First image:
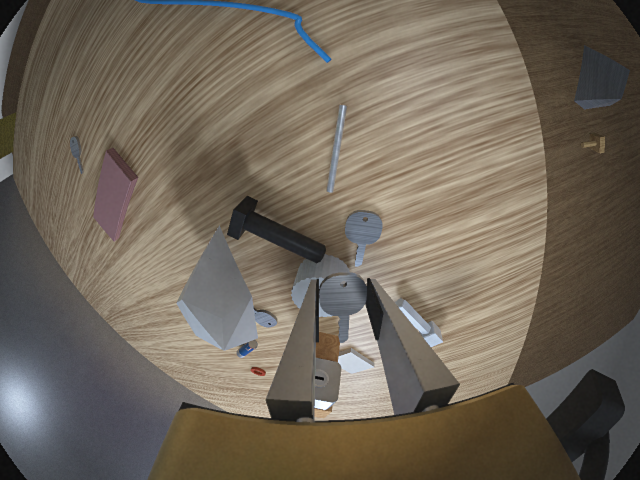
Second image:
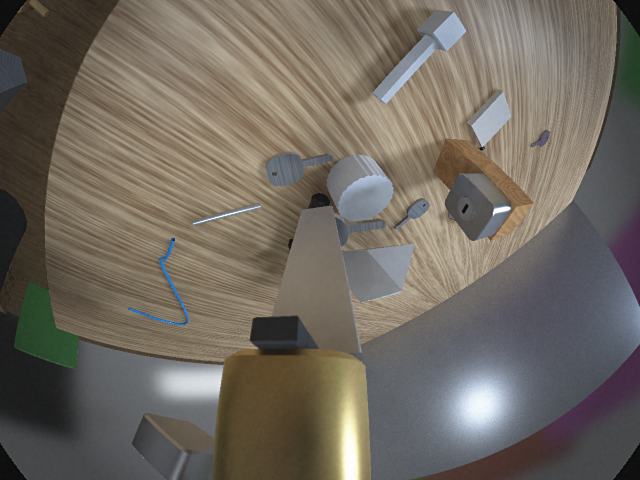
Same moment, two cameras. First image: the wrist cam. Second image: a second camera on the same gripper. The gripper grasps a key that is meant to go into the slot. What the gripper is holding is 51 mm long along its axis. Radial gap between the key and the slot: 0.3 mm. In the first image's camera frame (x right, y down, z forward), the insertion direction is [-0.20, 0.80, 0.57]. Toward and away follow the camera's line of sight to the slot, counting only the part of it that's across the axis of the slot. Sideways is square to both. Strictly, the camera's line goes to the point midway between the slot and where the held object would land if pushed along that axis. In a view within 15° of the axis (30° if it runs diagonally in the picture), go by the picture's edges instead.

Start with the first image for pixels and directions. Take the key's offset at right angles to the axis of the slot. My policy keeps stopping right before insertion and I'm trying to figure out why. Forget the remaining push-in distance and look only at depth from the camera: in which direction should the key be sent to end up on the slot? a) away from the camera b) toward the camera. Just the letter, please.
a

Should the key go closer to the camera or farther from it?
Farther

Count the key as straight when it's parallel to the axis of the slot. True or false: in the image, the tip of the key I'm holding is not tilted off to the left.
True

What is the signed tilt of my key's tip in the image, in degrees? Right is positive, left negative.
19.3°

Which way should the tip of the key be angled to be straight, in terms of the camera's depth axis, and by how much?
Away from the camera, 9.6°
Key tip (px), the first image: [341, 341]
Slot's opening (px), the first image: [319, 378]
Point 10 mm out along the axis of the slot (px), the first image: [321, 374]
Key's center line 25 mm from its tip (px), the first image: [342, 311]
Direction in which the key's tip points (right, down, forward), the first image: [0.02, 0.95, 0.31]
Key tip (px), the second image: [385, 224]
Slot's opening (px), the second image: [465, 208]
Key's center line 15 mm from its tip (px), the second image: [360, 227]
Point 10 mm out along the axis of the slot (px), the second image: [456, 210]
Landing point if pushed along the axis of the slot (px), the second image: [466, 209]
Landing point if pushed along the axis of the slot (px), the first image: [319, 379]
